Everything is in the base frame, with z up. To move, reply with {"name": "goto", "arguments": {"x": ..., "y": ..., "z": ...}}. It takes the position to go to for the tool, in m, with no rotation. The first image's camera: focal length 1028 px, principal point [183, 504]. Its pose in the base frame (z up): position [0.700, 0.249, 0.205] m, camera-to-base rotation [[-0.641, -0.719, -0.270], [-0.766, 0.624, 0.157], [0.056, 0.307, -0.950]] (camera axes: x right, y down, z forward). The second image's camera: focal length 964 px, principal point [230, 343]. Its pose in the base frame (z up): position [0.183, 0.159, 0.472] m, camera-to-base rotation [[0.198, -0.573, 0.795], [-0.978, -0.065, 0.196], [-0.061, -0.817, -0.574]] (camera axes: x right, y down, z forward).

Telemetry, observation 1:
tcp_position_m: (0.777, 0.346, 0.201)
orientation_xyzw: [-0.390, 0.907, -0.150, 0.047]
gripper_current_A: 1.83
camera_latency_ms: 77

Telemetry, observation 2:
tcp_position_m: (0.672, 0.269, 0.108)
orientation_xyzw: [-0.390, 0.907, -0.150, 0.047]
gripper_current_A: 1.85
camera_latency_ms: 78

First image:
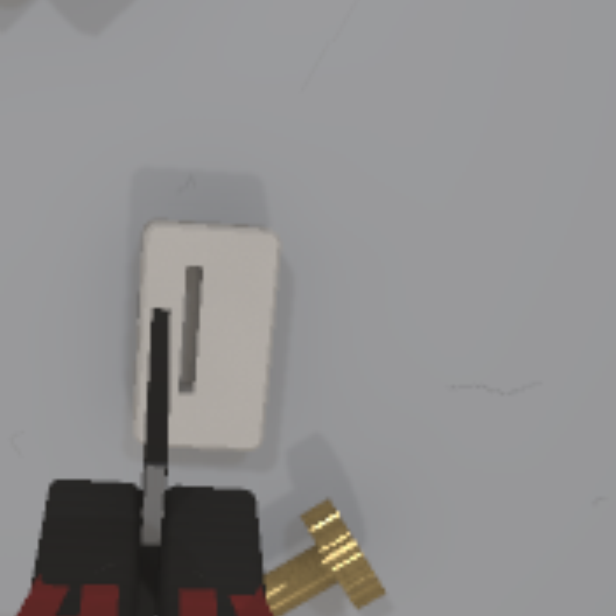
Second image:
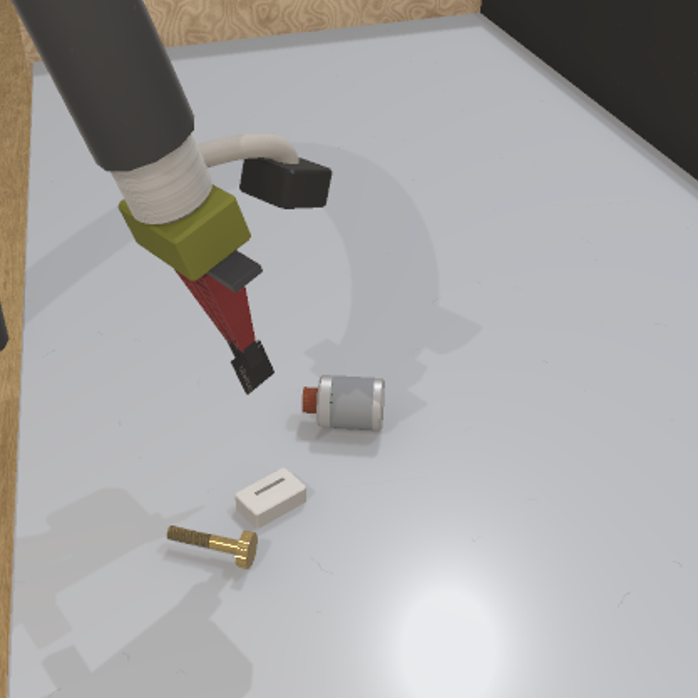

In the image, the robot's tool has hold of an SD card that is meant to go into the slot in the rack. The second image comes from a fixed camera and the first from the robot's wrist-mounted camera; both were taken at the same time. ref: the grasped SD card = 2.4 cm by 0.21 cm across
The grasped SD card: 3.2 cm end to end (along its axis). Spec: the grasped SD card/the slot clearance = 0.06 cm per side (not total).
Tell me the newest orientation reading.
[-0.390, 0.907, -0.150, 0.047]
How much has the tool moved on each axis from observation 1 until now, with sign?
(-0.105, -0.077, -0.093)
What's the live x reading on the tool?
0.672
